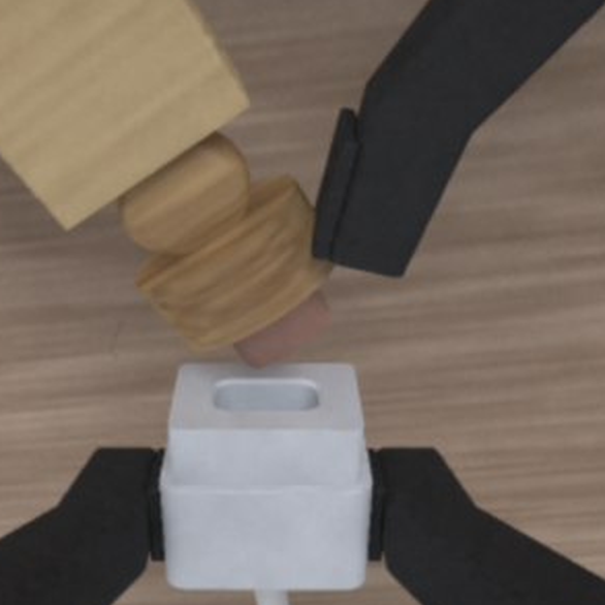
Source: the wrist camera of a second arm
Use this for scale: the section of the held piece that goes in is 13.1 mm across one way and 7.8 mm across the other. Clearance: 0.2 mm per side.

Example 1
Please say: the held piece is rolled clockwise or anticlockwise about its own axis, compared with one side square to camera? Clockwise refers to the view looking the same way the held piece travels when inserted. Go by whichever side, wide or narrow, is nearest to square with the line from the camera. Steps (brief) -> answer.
Across its tip, its midline runs from [249, 357] to [328, 310]
Square to the camera, that would run from [251, 362] to [325, 305]
So it's rolled about 10° clockwise
Answer: clockwise
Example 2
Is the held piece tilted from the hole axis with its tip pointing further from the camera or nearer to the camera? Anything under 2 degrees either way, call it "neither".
further
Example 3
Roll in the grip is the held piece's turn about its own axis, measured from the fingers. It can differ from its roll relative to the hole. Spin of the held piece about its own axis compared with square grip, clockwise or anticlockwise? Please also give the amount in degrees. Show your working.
Across its tip, its midline runs from [249, 357] to [328, 310]
Square in the fingers, that would run from [248, 348] to [329, 319]
So it's rolled about 18° anticlockwise
Answer: 18 degrees anticlockwise
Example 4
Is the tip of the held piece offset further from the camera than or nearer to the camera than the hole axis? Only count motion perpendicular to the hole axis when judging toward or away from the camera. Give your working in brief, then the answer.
Tip at [288, 334], hole at [266, 394]
Gap along the axis ≈ 6.1 mm
Pushed straight in, it lands at [287, 375]
Its miss has a component of 18.9 px further from the camera
Scale that way ≈ 3.34 px/mm
Offset = 18.9 / 3.34 = 5.7 mm
Answer: further
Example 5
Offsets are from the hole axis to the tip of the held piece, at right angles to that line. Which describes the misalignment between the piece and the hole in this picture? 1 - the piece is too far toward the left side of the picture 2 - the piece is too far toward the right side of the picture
2
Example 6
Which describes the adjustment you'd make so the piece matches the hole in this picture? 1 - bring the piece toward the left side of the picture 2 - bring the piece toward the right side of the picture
1
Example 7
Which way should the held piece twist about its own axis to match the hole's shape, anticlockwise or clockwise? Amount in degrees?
7 degrees clockwise
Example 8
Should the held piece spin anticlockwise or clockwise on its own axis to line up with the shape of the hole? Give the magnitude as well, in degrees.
7 degrees clockwise
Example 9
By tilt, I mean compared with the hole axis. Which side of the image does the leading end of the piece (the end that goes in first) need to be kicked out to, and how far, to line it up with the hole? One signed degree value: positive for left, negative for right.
30°
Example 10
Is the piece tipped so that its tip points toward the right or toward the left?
Its tip points toward the right.
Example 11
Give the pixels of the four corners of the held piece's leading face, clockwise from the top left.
[244, 342], [322, 295], [334, 325], [253, 373]
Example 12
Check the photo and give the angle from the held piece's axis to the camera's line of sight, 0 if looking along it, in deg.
55
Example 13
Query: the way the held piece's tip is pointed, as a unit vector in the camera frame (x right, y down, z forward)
[0.51, 0.58, 0.64]
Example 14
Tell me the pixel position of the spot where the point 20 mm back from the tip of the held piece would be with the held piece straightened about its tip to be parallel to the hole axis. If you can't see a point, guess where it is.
[290, 182]
